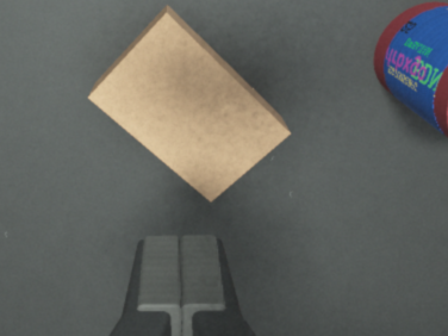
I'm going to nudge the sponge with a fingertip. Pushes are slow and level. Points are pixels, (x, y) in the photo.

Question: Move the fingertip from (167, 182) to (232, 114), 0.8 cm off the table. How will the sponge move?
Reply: It slides, and turns counterclockwise by about 45° (seen from above).
